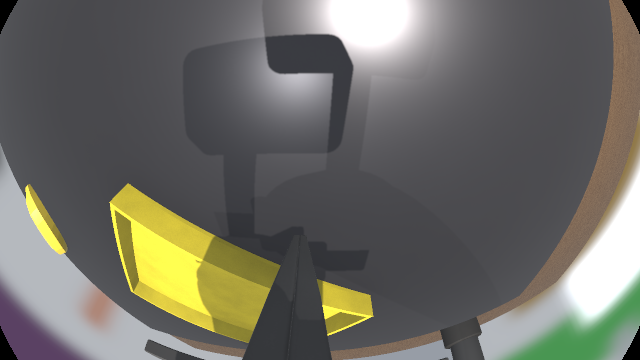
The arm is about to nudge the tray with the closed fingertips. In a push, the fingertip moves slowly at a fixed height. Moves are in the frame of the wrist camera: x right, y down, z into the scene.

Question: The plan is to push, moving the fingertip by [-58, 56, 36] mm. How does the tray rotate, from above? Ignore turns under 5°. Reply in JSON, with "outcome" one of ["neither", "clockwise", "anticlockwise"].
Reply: {"outcome": "neither"}

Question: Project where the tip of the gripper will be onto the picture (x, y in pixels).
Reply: [235, 289]

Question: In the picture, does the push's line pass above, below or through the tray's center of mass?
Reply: Through it
